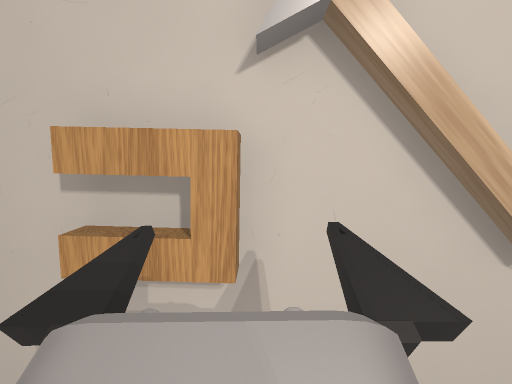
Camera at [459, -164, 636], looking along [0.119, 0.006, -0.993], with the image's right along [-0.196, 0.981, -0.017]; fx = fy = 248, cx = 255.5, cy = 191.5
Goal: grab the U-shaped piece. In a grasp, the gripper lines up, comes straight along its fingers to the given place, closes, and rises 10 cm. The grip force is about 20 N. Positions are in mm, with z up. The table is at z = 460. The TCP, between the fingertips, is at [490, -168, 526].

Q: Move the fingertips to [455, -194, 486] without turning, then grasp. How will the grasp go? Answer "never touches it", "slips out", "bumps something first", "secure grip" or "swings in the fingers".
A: bumps something first

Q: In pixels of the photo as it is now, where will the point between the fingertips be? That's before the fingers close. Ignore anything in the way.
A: [212, 146]

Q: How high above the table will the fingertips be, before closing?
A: 26 mm
